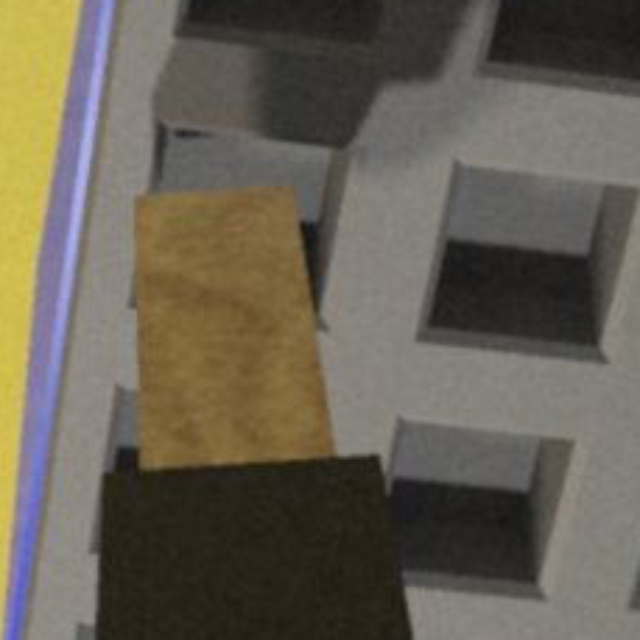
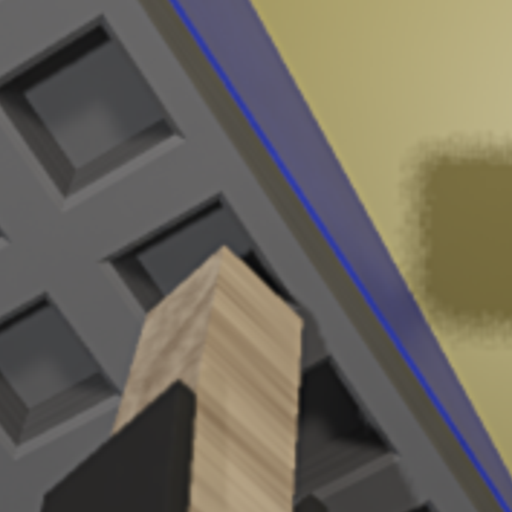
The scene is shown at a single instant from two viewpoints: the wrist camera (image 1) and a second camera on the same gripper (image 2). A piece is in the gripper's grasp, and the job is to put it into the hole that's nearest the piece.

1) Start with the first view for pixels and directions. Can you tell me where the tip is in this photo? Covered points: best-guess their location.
(217, 254)
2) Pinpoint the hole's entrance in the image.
(246, 228)
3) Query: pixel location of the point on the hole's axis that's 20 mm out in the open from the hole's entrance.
(259, 310)
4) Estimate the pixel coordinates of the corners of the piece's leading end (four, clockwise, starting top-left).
(143, 198), (282, 188), (288, 307), (153, 317)
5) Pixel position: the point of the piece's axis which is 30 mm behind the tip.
(231, 409)
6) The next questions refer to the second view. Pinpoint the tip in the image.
(224, 315)
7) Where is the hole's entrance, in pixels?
(198, 285)
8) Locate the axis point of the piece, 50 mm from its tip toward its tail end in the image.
(195, 481)
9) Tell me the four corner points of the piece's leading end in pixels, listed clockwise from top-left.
(156, 312), (224, 251), (292, 316), (224, 376)
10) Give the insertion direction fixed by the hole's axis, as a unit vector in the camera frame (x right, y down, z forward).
[0.03, -0.31, 0.95]
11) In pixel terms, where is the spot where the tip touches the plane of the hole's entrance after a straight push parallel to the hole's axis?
(227, 282)
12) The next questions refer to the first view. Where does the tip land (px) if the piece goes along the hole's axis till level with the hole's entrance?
(211, 208)
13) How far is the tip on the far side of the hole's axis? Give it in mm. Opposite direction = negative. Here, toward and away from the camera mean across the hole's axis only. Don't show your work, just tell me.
-3.0
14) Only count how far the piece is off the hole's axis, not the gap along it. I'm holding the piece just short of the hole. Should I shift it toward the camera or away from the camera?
I should shift it away from the camera.
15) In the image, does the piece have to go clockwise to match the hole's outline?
Yes.
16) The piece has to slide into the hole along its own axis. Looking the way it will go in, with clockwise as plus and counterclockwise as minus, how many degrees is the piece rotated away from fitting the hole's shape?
-13°
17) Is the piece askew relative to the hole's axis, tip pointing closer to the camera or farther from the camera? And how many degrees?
Closer, 3°
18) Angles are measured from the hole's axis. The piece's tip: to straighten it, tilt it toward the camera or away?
Away, by 3°.
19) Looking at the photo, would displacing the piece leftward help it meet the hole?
No
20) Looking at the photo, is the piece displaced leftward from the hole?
Yes
